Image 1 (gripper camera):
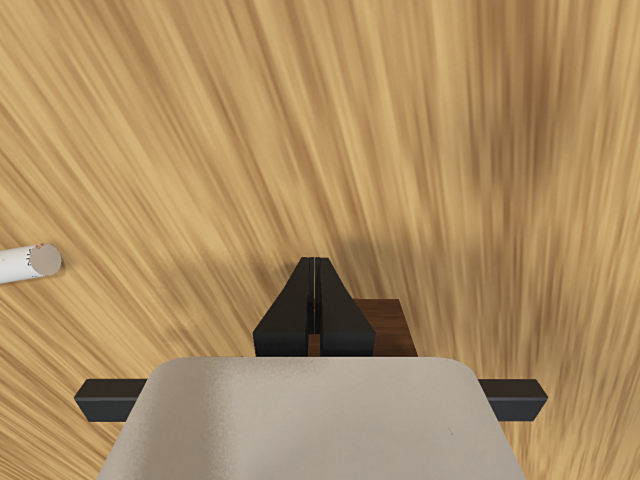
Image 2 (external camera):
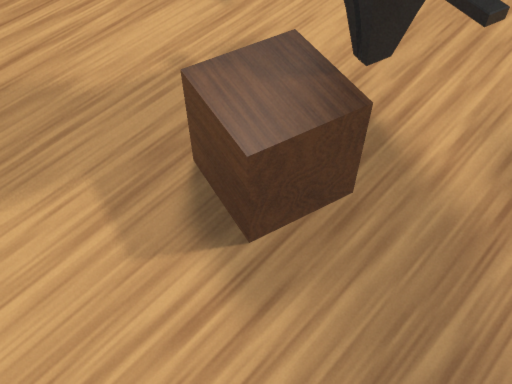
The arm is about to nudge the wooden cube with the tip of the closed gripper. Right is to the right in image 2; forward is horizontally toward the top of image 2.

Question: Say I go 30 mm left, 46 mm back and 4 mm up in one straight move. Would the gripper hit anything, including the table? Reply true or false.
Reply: true
